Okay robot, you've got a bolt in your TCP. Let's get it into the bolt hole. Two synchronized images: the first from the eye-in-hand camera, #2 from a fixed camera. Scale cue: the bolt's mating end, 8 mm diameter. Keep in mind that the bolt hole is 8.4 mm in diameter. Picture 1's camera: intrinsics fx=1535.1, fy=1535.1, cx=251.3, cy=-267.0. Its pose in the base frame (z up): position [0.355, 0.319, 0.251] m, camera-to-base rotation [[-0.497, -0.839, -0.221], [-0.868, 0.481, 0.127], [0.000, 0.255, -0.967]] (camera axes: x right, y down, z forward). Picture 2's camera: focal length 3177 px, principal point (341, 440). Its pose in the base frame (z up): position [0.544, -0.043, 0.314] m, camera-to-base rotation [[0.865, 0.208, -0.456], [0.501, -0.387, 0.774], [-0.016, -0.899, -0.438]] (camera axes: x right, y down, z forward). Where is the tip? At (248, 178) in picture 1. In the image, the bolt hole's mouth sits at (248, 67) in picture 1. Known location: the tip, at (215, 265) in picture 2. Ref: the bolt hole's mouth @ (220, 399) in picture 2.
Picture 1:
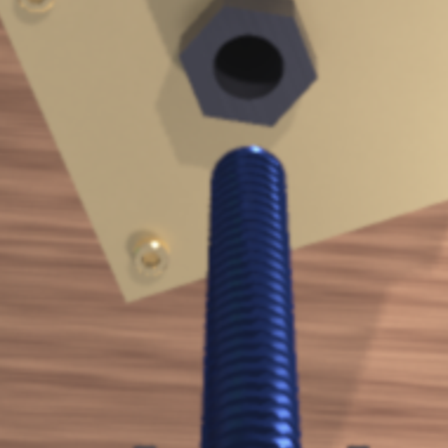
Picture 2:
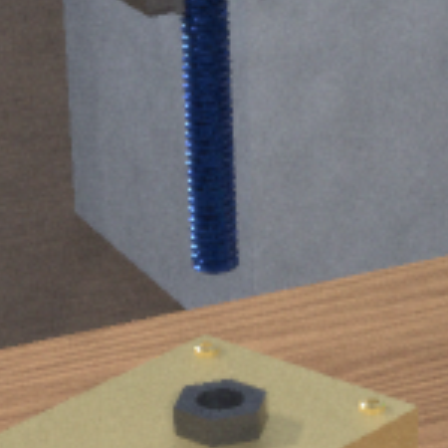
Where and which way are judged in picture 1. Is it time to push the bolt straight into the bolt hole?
Yes. It's lined up and straight, so push it straight in.
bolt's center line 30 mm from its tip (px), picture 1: (250, 372)
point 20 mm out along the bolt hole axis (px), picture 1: (248, 156)
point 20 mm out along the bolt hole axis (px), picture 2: (216, 289)
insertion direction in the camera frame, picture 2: [0.02, 0.90, 0.44]
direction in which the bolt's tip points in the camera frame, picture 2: [0.02, 0.90, 0.44]
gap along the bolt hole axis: 24.2 mm
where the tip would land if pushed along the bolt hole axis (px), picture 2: (220, 399)
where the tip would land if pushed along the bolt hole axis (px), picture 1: (248, 67)
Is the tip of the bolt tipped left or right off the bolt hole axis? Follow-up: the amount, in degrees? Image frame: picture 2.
0°
